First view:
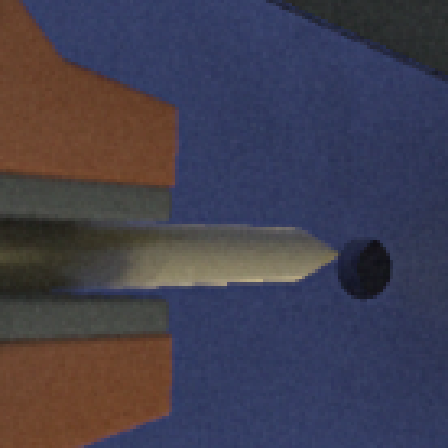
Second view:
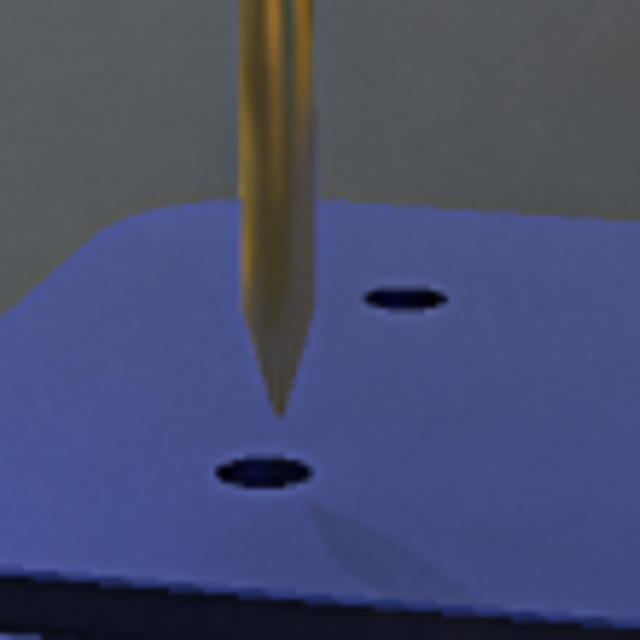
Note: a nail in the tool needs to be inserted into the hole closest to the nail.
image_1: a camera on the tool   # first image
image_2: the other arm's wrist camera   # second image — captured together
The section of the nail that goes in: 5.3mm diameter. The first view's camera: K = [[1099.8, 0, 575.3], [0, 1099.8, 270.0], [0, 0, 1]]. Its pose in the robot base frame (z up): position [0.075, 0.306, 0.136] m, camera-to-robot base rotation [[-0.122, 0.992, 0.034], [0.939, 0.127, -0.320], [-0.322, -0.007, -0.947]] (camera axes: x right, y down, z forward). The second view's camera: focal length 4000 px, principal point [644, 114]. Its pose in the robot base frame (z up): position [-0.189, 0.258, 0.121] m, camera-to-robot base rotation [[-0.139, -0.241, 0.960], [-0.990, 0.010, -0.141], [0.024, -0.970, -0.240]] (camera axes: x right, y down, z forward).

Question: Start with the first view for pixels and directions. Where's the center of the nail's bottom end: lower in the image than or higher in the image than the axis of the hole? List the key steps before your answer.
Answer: Leading end at [335, 253], hole at [363, 268]
Gap along the axis ≈ 4.7 mm
Pushed straight in, it lands at [357, 254]
Its miss has a component of 13.4 px up in the image
Scale that way ≈ 8.97 px/mm
Offset = 13.4 / 8.97 = 1.5 mm
Answer: Higher
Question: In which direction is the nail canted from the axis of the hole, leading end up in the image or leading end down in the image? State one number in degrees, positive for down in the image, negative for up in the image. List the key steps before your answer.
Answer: Leading end at [335, 253]
30 mm back along its center line: [142, 255]
If it were straight, that would be at [141, 245]
The difference has a component of 9.1 px down in the image
At about 12.24 px/mm, that's 9.1 / 12.24 = 0.7 mm
Its back end leans asin(0.7 / 30) = 1° that way, so its leading end points up in the image
Answer: -1
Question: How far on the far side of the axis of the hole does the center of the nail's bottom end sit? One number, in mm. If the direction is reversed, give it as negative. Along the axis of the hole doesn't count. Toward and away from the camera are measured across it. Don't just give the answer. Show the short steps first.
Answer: The first view: leading end at [335, 253], hole at [363, 268]
The second view: leading end at [279, 415], hole at [264, 472]
Let g be the gap along the axis, d the offset away from the first view's camera, and s the offset downward in the first view
s ≈ -1.5 mm
In the first view it looks 3.0 mm out along the axis: 0.5 g + 0.87 d + 0.01 s = 3.0
In the second view it looks 4.0 mm out along the axis: 0.95 g + 0.05 d + 0.32 s = 4.0
Solving: g = 4.7 mm, d = 0.8 mm
Answer: +0.8
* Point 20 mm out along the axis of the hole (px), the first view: [256, 266]
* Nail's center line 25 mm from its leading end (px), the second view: [277, 69]
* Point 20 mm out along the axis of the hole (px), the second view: [264, 201]
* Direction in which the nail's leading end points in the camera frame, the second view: [-0.02, 0.98, 0.22]
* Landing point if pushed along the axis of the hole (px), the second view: [278, 478]
